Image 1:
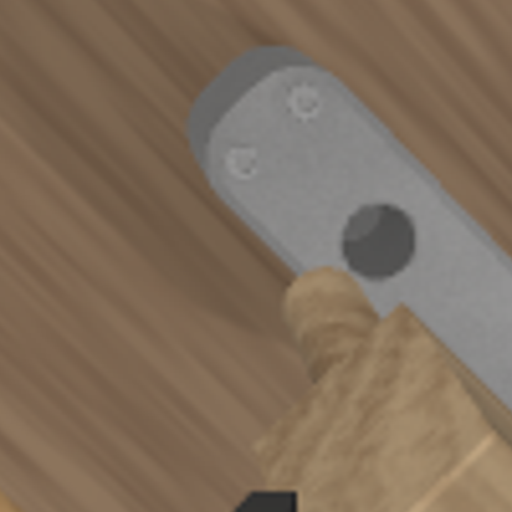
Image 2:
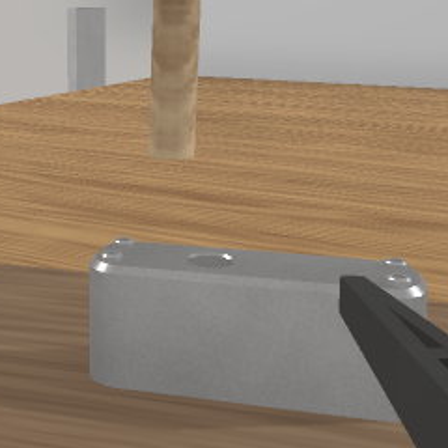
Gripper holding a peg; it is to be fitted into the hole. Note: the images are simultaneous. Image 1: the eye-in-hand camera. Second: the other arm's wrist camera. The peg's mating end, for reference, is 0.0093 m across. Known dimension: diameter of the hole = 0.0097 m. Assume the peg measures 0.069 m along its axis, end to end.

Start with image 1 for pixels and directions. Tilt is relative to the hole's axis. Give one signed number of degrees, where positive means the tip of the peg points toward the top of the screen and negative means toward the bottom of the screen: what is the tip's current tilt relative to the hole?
3

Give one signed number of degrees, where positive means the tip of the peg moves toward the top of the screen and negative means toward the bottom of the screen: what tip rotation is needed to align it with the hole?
-3

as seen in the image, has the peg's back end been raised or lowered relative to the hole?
it's been lowered.

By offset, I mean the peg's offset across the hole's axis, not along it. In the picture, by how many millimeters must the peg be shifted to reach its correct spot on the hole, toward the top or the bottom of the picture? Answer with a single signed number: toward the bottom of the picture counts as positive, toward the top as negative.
-1.2 mm

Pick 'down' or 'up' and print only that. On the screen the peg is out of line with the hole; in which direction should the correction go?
up

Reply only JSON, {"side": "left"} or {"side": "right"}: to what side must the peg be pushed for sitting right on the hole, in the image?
{"side": "right"}
